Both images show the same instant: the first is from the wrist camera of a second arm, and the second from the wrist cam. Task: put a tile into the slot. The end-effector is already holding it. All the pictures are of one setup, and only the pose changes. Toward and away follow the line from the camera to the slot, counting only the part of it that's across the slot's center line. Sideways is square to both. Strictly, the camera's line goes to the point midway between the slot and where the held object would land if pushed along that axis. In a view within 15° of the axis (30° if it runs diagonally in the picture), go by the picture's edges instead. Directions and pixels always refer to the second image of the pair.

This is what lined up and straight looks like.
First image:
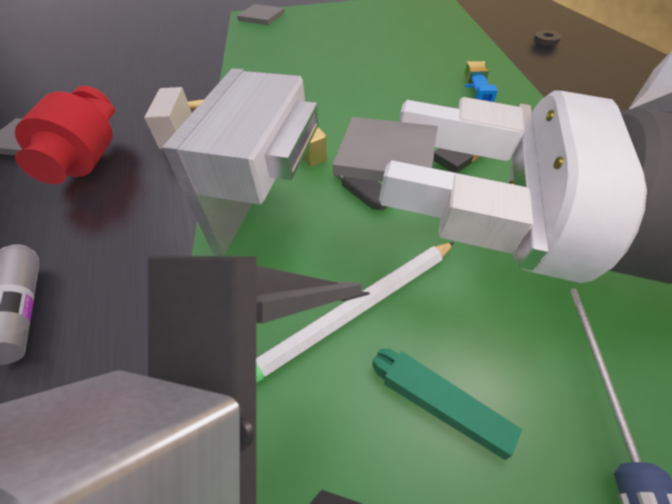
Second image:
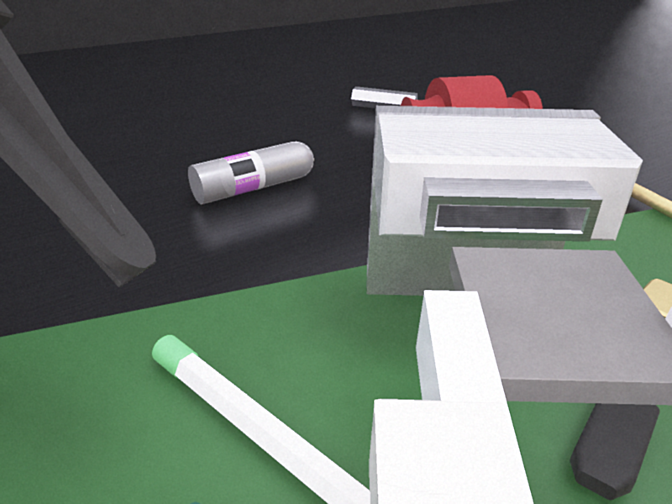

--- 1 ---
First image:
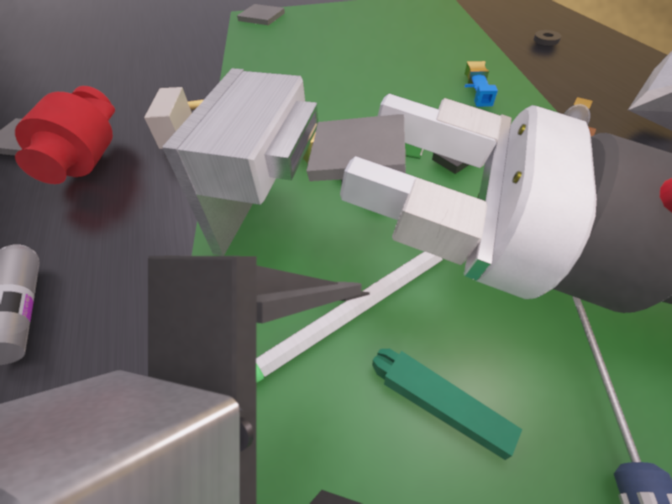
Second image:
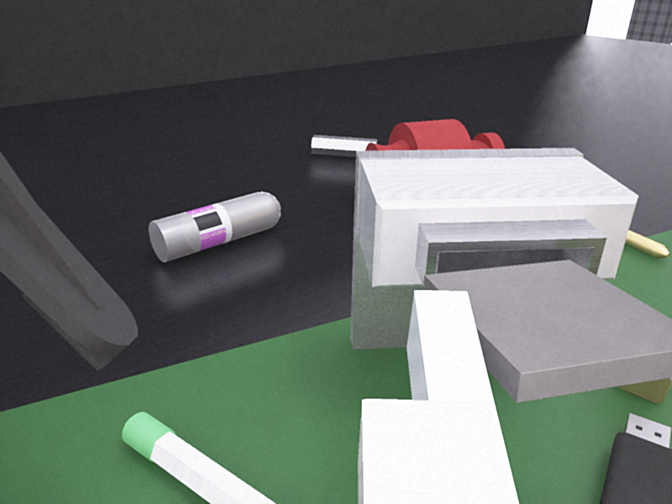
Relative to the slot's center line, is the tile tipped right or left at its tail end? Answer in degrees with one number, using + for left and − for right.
-11

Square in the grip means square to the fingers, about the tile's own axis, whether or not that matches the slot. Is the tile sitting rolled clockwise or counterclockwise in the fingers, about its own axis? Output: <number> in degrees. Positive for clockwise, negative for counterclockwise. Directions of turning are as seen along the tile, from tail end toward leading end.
-2

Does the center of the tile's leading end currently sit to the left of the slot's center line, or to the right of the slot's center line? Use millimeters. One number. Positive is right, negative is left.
-5.7
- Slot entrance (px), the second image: [514, 263]
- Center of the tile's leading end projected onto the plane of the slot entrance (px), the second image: [489, 264]

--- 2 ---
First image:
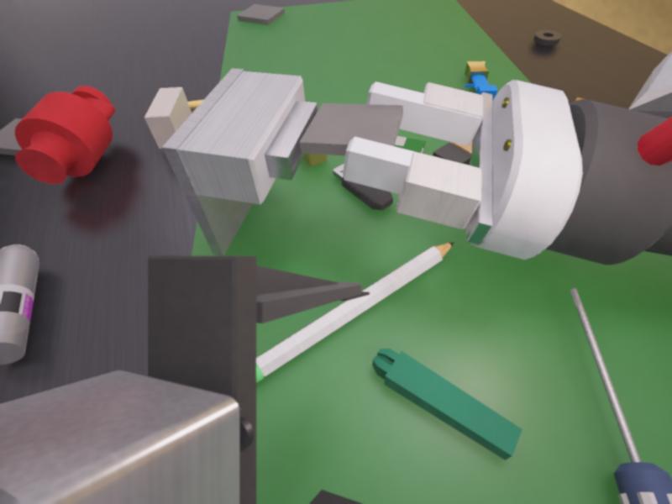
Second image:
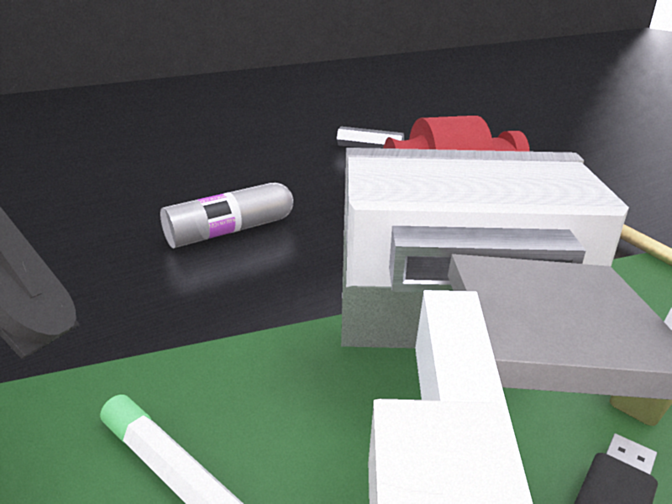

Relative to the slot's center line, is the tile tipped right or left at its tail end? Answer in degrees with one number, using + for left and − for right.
-2

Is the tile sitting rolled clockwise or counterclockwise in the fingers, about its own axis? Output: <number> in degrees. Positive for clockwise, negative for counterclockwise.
3

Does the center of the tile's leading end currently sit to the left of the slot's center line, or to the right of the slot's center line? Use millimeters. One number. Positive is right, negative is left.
9.3
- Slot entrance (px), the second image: [486, 271]
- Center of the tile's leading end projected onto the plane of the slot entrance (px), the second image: [527, 268]
